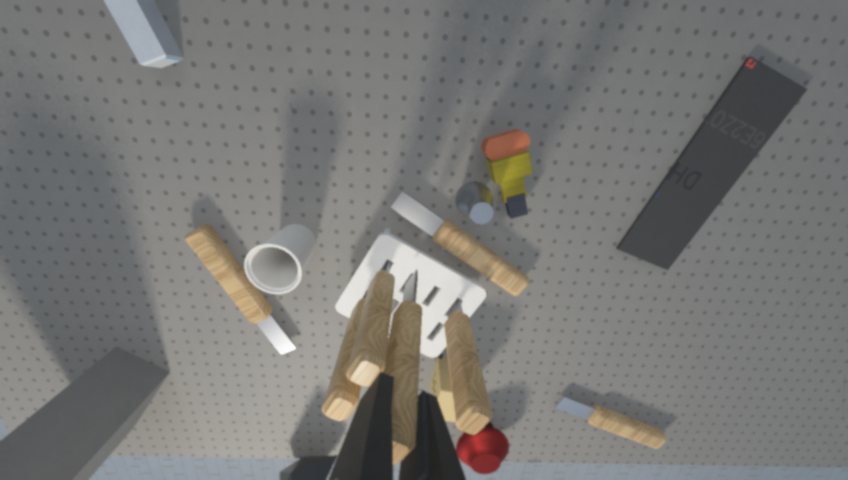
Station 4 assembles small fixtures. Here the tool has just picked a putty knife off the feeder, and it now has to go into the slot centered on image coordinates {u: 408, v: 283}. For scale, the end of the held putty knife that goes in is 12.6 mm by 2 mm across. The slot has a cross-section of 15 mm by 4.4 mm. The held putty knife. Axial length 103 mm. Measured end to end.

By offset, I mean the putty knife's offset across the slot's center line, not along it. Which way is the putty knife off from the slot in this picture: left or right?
right

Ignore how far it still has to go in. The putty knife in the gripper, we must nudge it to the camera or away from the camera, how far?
Away from the camera, 9.6 mm.

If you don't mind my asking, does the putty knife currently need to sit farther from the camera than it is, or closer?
farther

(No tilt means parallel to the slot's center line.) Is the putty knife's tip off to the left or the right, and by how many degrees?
The right, 3°

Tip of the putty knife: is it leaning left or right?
Right.

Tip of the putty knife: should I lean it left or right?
Left.

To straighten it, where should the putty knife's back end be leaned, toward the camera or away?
It should be leaned toward the camera.

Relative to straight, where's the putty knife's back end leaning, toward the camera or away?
It's leaning away from the camera.
